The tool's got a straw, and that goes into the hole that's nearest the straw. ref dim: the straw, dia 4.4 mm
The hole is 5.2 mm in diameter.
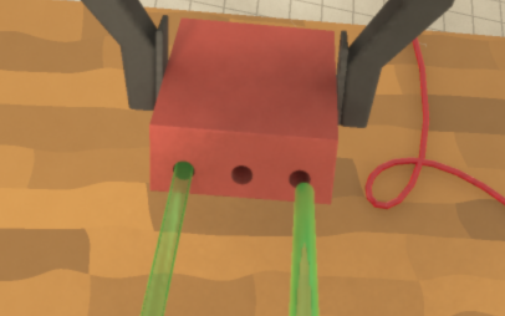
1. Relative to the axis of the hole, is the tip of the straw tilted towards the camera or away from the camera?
away
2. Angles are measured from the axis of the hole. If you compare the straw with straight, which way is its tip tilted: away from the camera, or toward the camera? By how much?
Away from the camera, 19 degrees
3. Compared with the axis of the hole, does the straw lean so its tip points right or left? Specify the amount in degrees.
0°
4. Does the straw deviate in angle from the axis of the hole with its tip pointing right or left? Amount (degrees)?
0°
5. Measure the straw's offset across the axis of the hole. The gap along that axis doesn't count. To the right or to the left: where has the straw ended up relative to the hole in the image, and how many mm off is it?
To the right, 1.2 mm
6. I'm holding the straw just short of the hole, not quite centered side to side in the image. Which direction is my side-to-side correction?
Leftward.
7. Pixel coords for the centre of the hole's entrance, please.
(299, 179)
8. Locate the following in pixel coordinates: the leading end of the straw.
(304, 192)
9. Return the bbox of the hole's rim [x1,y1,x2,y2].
[288, 170, 310, 189]
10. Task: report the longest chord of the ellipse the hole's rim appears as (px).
22 px
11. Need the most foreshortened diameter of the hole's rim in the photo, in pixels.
19 px
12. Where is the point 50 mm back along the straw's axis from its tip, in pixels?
(304, 245)
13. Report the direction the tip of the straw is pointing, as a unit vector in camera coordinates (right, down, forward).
[-0.01, -0.28, 0.96]
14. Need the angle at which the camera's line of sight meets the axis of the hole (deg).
30°
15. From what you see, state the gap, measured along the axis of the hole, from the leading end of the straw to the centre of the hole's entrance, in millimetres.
4.9 mm
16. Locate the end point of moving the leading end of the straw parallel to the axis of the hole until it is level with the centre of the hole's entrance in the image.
(304, 181)
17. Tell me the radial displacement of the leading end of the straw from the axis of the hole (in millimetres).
1.2 mm
